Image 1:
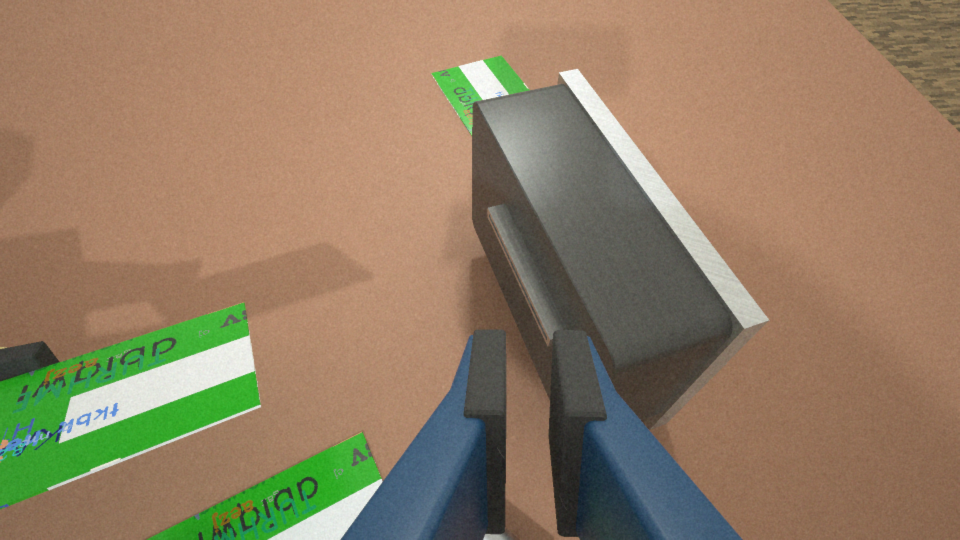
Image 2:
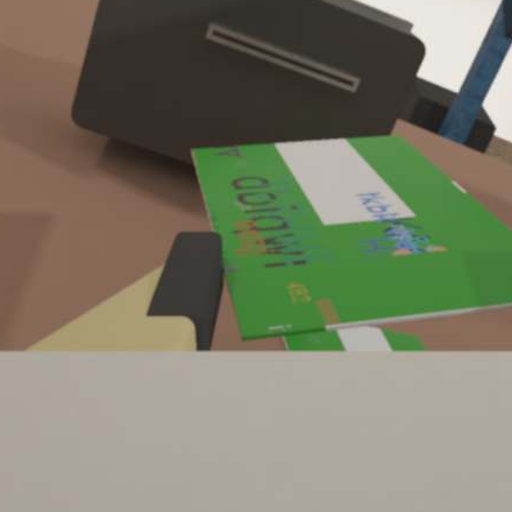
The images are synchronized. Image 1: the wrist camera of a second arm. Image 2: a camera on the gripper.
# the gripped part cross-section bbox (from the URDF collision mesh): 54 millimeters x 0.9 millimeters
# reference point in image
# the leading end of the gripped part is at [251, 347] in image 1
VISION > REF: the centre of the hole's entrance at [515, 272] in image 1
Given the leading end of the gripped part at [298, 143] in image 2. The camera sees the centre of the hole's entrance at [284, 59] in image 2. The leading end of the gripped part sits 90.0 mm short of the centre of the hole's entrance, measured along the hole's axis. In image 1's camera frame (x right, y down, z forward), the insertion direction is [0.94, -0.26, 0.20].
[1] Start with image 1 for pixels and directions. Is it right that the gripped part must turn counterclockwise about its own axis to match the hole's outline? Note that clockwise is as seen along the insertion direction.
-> no
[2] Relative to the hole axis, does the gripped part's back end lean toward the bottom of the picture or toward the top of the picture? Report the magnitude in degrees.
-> 4° down
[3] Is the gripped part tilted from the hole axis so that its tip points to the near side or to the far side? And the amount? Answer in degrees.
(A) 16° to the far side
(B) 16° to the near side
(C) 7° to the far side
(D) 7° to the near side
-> C
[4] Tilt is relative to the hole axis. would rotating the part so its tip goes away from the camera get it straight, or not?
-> no
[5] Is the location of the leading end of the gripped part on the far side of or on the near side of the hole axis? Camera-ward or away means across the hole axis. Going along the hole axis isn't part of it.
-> far side
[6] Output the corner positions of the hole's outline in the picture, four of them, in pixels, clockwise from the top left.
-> [489, 214], [546, 336], [545, 338], [489, 218]
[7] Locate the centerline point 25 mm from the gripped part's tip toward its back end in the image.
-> [166, 378]
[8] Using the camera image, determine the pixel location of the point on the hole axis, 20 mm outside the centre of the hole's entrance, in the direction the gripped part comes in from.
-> [461, 287]
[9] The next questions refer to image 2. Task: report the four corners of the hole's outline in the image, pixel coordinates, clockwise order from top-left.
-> [214, 30], [353, 81], [351, 86], [213, 35]
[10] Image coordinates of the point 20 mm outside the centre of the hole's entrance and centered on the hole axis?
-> [288, 71]
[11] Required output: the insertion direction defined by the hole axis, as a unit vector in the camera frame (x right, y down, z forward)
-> [-0.08, -0.44, 0.90]
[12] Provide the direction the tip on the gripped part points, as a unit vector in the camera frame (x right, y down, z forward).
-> [-0.22, -0.42, 0.88]
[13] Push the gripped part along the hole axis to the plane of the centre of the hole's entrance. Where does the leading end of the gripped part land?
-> [278, 65]
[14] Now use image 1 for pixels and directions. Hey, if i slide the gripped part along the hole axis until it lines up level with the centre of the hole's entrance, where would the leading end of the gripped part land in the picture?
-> [513, 274]
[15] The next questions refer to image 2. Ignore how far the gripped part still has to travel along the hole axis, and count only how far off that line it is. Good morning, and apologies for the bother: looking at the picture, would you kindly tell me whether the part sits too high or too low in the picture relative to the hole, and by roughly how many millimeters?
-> Too low, by 2 mm
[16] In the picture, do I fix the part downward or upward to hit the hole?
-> Fix it upward in the picture.
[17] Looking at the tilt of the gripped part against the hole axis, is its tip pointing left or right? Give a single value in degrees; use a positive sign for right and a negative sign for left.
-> -8
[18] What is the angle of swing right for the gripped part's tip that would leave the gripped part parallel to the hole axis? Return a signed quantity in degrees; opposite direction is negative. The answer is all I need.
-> +8
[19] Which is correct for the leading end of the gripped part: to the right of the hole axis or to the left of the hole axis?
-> left
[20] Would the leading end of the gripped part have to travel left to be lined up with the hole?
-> no
